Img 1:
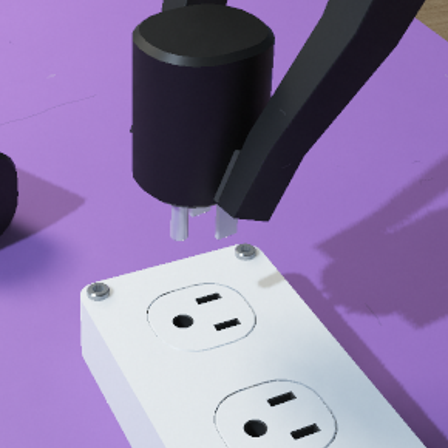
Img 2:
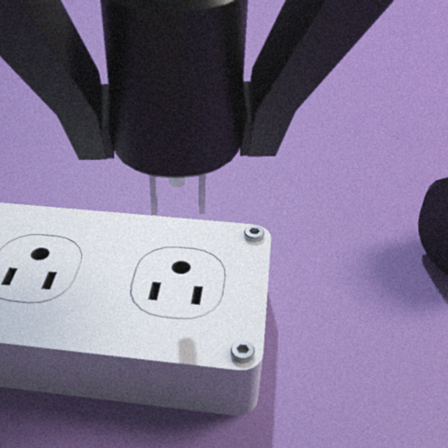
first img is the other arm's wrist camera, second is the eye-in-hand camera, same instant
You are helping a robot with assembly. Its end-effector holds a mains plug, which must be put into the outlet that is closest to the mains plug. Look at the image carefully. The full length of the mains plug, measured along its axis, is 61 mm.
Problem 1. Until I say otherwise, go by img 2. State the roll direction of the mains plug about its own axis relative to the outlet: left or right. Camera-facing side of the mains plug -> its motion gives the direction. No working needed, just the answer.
right

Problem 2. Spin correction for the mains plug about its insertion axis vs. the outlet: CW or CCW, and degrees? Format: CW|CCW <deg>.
CW 9

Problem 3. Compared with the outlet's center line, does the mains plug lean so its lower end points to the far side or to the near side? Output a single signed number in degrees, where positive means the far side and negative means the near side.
0

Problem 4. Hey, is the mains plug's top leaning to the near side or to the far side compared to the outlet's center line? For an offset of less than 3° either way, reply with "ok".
ok

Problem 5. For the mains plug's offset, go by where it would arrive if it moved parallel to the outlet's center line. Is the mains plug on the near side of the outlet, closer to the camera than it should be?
No

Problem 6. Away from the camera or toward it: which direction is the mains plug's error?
Away from the camera.
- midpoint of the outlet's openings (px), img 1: (201, 315)
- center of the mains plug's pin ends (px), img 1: (197, 230)
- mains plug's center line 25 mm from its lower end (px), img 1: (199, 152)
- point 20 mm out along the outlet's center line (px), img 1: (203, 260)
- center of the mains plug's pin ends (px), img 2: (177, 196)
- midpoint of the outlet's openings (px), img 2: (178, 280)
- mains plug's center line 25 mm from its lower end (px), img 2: (176, 117)
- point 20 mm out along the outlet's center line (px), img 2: (177, 231)
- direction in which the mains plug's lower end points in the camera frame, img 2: [0.02, 0.74, 0.67]
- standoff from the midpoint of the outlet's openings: 31 mm
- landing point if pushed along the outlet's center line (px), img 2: (179, 275)
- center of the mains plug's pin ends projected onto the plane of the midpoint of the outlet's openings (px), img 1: (194, 318)
